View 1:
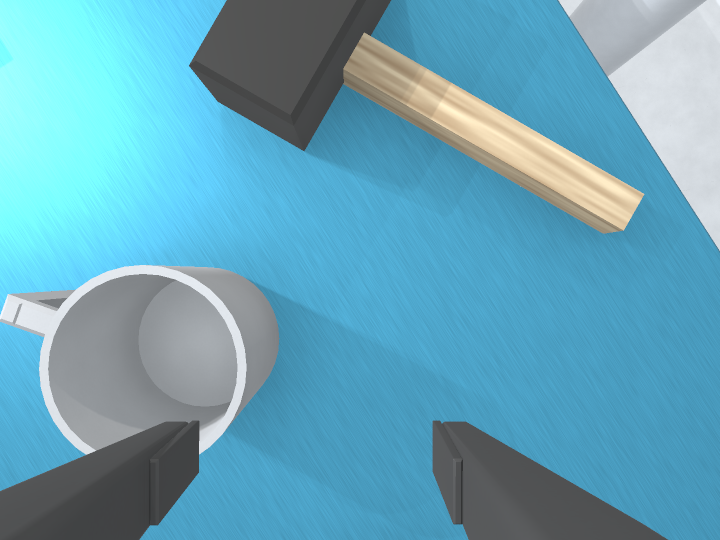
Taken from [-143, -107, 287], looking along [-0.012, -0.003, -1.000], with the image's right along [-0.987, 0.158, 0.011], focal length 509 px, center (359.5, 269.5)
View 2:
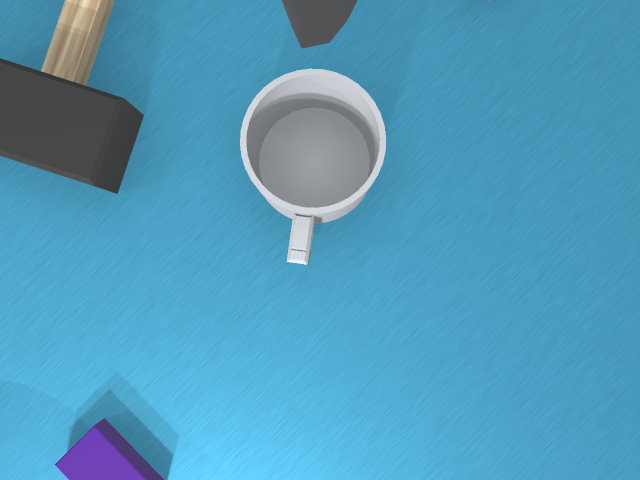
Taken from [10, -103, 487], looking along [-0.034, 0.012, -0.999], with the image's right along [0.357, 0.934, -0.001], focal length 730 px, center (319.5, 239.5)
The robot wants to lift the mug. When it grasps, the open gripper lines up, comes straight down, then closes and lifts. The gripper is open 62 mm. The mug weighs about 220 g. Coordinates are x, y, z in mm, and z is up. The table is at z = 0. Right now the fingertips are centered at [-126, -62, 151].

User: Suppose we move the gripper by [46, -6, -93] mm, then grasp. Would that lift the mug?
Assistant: Yes
